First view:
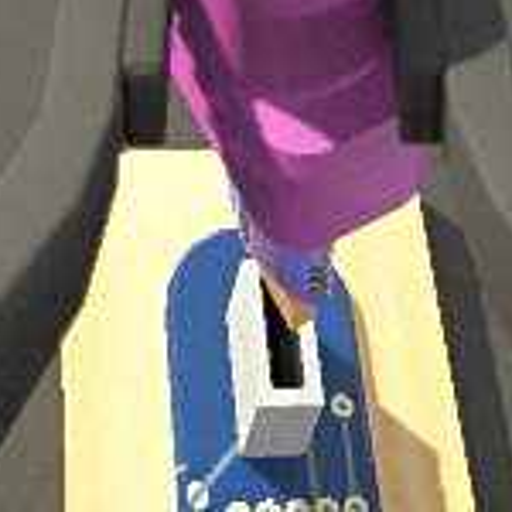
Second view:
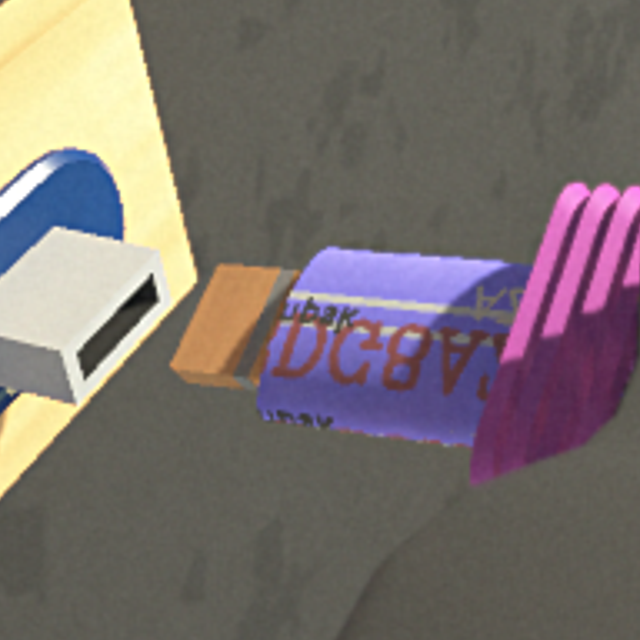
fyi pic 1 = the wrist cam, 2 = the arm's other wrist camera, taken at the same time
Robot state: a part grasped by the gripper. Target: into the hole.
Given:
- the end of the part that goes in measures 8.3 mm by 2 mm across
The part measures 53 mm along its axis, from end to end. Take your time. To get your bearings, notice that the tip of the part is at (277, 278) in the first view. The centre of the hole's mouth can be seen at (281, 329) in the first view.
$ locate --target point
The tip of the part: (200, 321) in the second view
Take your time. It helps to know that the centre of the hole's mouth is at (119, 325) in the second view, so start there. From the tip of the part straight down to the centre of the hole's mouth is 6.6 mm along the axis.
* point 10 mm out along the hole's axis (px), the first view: (301, 268)
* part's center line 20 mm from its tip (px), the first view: (278, 143)
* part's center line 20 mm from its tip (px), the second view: (442, 347)
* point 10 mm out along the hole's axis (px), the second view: (236, 353)
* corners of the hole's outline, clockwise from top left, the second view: (152, 272), (159, 300), (84, 381), (75, 352)
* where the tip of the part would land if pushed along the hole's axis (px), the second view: (123, 304)
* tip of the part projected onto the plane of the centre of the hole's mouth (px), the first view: (265, 317)

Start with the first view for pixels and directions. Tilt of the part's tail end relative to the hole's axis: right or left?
left

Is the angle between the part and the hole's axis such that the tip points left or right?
right

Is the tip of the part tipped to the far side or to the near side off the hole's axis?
far side

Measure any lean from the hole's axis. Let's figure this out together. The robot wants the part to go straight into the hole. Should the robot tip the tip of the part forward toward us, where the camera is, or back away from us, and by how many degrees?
Forward toward us, 3.5 degrees.

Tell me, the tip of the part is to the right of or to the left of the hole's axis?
left

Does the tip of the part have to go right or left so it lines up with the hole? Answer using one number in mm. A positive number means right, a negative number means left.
1.5

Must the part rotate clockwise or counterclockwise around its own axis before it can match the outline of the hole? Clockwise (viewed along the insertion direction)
clockwise

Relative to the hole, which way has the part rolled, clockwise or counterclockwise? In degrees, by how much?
21.4 degrees counterclockwise

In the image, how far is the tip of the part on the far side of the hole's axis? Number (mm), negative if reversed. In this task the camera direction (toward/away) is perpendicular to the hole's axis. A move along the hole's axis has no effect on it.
0.4
